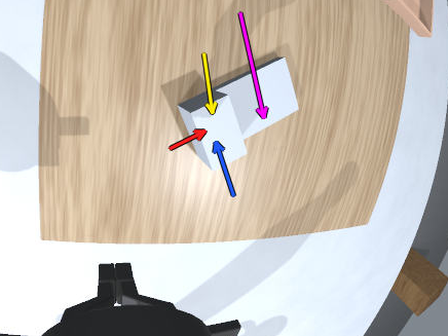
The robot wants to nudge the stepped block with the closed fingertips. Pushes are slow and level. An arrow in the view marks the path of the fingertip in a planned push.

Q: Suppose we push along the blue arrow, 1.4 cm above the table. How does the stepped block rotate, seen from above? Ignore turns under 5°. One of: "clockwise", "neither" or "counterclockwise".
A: clockwise
